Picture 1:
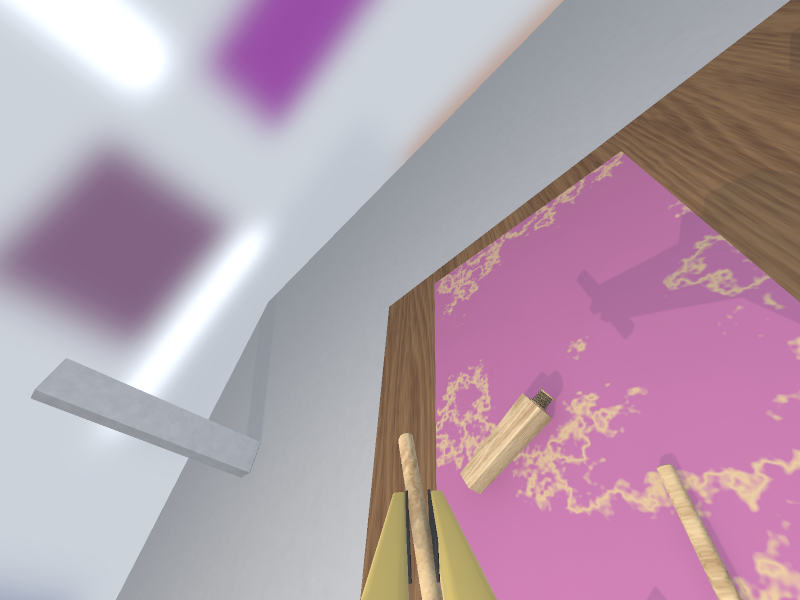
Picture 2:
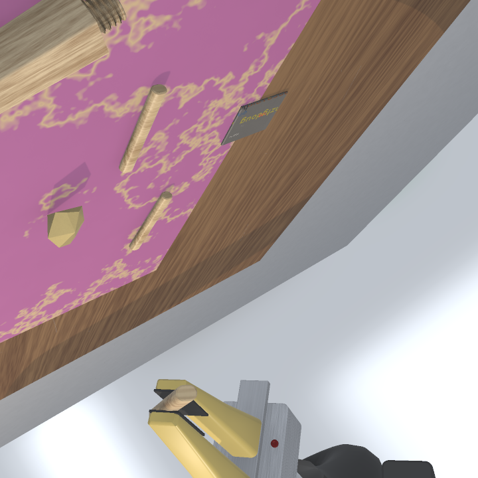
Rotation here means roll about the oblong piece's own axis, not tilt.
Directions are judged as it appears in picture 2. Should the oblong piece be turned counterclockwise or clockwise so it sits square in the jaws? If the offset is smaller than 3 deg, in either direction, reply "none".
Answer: Clockwise
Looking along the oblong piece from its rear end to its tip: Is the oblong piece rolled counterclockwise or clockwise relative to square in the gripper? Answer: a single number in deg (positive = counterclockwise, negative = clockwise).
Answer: -17.1
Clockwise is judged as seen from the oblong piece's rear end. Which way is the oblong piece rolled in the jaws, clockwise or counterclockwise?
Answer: Clockwise
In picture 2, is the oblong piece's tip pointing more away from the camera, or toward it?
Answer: Toward
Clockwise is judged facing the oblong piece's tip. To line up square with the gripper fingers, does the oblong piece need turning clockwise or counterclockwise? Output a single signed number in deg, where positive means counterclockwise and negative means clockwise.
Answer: -17.1
